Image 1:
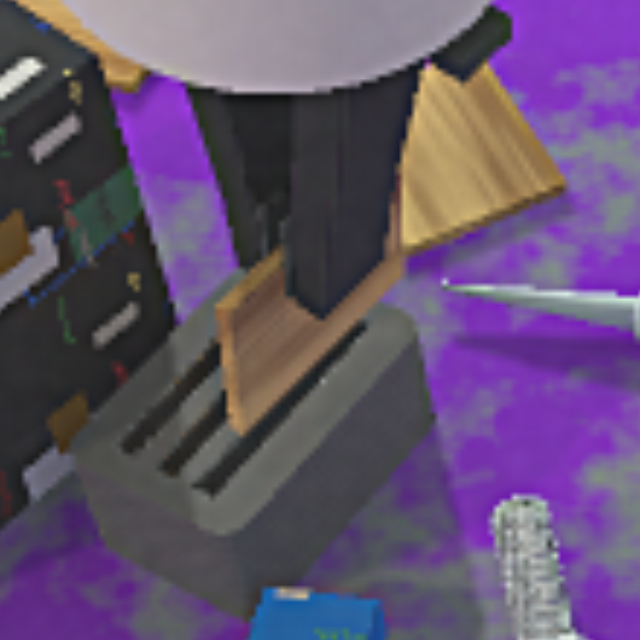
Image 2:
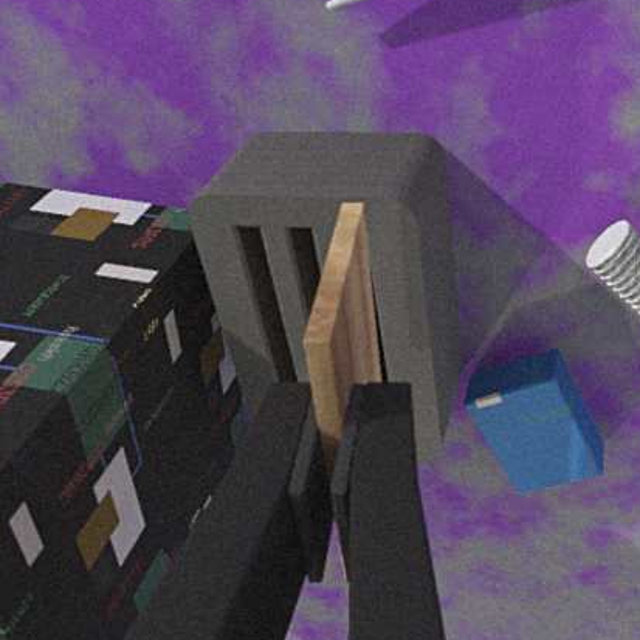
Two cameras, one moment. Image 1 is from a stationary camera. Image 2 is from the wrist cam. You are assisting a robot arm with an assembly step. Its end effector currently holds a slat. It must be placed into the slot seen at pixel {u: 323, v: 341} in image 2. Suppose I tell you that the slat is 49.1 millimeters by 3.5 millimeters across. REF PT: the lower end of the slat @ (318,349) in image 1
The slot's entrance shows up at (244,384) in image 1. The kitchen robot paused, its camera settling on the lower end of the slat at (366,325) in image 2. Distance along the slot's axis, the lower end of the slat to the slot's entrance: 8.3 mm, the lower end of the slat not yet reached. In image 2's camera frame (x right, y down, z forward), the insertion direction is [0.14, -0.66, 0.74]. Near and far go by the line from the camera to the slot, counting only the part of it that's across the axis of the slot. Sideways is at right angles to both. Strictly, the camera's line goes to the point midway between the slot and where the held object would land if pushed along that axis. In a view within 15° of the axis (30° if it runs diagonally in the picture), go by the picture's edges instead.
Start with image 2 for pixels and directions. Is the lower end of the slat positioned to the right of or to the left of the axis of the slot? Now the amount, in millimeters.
6 mm right
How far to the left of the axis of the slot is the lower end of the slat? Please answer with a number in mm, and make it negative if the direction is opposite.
-6
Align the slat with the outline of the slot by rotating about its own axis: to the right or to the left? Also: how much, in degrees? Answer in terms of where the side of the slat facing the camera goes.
3 degrees left
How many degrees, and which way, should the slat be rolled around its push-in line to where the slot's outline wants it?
3° counterclockwise.
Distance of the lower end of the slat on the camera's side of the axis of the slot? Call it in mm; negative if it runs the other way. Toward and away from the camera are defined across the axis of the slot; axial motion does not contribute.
+15
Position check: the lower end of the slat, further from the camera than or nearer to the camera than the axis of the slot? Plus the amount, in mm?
15 mm nearer
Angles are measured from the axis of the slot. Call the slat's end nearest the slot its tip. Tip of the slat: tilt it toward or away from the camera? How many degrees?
Toward, 4°
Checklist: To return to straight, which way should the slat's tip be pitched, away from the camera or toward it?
The tip should be pitched 4° toward the camera.
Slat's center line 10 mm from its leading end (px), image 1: (316,320)
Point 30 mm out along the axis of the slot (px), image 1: (217,287)
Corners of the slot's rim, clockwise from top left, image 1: (312,298), (329,306), (173,474), (156,465)
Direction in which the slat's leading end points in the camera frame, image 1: [-0.08, 0.60, 0.80]
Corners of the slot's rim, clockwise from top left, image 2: (287,229), (310,229), (352,434), (333,433)
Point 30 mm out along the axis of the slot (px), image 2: (275,438)
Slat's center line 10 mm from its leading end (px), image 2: (360,356)
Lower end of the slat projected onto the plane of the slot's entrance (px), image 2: (377,301)
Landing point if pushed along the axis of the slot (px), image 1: (325,375)
